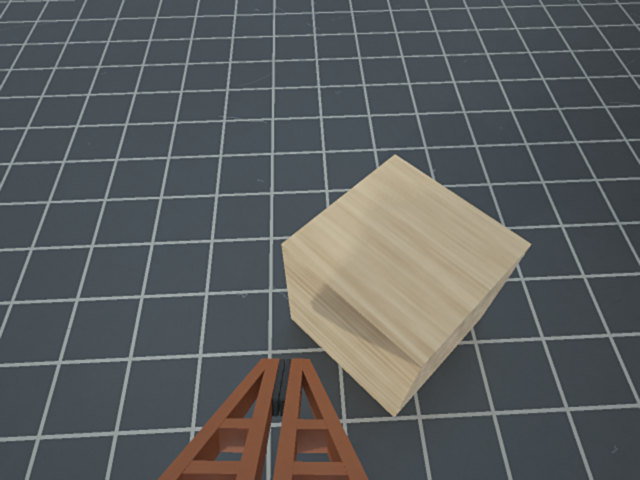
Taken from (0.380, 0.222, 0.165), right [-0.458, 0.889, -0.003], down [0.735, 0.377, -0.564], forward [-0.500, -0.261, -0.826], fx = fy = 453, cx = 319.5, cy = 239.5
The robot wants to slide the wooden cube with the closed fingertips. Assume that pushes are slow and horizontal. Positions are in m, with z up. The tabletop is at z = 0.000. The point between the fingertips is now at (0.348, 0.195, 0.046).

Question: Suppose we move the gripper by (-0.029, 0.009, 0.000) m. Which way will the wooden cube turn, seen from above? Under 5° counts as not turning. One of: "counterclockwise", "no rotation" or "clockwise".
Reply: no rotation

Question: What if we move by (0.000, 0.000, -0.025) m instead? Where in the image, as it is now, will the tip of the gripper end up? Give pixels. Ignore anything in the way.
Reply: (291, 392)

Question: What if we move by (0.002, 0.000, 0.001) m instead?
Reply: (280, 372)
